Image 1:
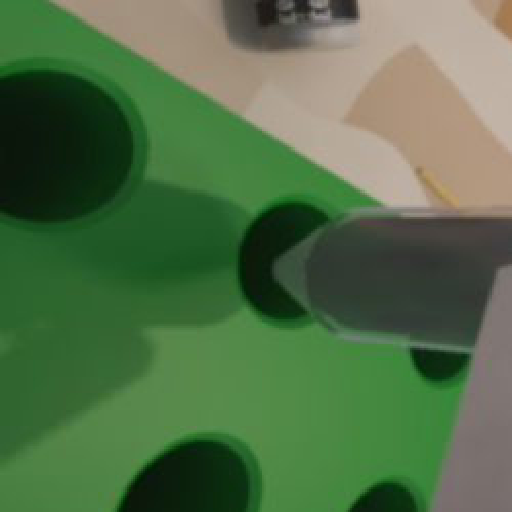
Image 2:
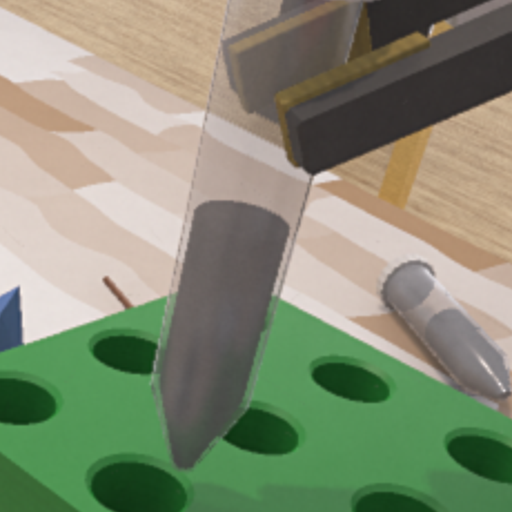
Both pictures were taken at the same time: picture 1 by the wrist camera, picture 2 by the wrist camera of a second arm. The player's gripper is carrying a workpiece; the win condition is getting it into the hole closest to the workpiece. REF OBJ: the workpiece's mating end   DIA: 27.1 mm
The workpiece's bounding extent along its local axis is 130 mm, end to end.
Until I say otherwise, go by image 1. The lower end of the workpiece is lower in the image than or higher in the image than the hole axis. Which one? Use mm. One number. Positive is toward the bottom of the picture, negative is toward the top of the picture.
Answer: +2

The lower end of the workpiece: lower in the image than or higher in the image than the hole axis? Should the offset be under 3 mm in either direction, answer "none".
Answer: none

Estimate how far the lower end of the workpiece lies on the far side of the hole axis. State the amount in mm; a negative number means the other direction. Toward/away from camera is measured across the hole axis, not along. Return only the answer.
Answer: -11

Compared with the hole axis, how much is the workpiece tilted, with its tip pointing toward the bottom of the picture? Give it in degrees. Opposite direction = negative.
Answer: 0
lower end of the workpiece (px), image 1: (286, 269)
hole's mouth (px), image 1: (298, 260)
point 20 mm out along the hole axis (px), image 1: (356, 262)
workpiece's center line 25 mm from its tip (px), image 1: (365, 273)
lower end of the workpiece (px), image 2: (182, 465)
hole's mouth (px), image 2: (139, 485)
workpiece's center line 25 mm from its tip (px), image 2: (201, 389)
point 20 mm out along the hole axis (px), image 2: (151, 428)
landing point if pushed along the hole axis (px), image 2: (175, 495)
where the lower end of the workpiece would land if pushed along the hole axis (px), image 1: (256, 267)

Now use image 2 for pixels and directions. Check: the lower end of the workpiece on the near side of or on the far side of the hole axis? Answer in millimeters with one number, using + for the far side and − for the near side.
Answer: -1

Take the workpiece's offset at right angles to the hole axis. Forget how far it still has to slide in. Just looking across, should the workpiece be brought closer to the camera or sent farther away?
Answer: farther away
